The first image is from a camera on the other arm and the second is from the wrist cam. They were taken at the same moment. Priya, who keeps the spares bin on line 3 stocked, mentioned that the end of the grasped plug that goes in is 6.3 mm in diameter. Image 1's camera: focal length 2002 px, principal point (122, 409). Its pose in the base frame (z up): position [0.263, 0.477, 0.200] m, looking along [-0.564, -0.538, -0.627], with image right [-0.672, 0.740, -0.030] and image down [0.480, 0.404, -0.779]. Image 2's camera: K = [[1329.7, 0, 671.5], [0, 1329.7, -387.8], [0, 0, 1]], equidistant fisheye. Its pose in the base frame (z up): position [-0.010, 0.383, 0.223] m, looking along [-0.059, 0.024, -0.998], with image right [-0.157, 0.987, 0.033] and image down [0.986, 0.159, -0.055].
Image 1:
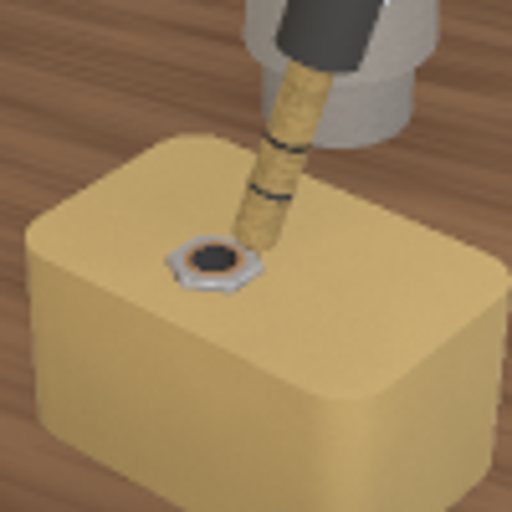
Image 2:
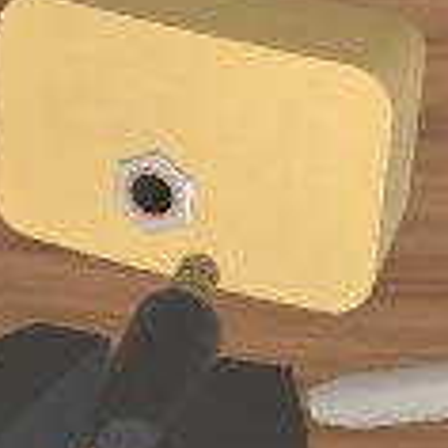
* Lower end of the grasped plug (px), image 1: (252, 242)
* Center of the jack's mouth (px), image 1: (214, 259)
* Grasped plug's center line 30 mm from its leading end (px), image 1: (318, 50)
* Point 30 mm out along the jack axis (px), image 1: (214, 76)
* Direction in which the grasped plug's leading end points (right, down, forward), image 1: [-0.24, 0.77, 0.59]
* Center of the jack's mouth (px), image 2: (152, 194)
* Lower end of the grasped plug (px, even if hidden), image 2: (199, 271)
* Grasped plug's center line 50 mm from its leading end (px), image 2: (158, 383)
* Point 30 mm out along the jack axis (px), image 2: (80, 270)
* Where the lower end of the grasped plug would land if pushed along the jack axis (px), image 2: (219, 244)
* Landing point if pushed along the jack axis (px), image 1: (251, 306)

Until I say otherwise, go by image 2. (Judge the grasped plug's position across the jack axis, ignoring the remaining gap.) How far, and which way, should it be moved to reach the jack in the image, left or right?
10.5 mm left

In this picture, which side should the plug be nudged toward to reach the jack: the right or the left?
It should be nudged toward the left.

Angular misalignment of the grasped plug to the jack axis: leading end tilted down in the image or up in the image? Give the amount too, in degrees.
Down, 10°

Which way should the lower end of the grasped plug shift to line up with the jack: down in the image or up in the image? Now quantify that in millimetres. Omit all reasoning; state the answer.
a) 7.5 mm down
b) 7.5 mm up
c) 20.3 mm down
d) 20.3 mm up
b

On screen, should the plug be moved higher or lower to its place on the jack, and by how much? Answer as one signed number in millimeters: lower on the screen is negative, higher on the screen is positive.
+7.5 mm

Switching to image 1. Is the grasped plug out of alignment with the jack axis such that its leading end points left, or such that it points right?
Left

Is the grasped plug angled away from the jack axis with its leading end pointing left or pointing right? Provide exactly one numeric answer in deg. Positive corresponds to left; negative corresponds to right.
16
